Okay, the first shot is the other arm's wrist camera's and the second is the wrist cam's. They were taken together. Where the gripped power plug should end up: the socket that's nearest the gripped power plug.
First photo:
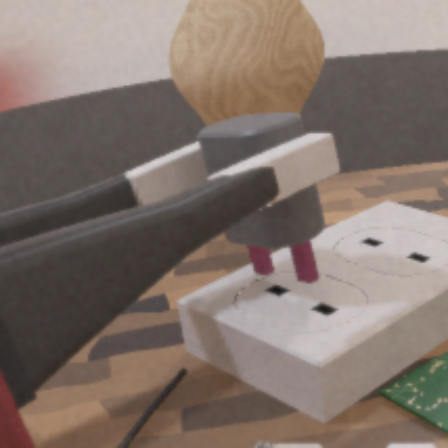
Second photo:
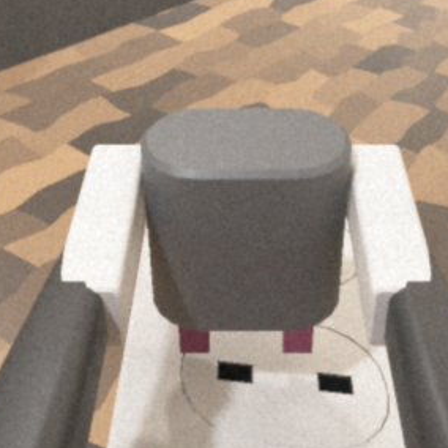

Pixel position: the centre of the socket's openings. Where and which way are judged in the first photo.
(300, 299)
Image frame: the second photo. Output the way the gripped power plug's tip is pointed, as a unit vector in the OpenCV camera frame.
[0.00, 0.84, 0.54]
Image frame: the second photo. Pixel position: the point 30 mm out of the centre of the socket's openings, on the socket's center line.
(313, 269)
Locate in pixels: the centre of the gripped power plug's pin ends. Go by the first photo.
(286, 276)
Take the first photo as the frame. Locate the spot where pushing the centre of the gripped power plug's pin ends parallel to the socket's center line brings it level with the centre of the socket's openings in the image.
(287, 288)
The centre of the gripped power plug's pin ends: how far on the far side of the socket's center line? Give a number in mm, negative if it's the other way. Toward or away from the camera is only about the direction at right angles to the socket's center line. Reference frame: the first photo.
9
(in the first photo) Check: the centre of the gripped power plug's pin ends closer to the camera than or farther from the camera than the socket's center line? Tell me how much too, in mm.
9 mm farther
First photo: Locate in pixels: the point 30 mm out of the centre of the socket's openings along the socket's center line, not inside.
(293, 215)
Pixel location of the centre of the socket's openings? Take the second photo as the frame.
(285, 377)
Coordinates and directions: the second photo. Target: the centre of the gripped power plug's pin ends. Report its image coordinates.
(246, 348)
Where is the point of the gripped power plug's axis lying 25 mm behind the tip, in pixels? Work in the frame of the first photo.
(268, 207)
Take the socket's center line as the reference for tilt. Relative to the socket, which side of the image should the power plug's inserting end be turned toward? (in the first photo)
Left
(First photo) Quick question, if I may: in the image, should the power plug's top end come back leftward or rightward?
It should come back 8° rightward.
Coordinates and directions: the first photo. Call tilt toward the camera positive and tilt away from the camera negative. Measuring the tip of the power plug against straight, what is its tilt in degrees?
+5°
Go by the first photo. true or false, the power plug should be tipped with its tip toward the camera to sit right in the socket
false
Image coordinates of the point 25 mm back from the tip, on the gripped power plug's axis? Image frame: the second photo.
(246, 260)
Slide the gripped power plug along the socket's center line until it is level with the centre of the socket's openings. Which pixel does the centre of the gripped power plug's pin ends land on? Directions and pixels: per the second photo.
(242, 362)
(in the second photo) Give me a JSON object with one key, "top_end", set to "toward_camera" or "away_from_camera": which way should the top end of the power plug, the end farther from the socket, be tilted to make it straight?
{"top_end": "away_from_camera"}
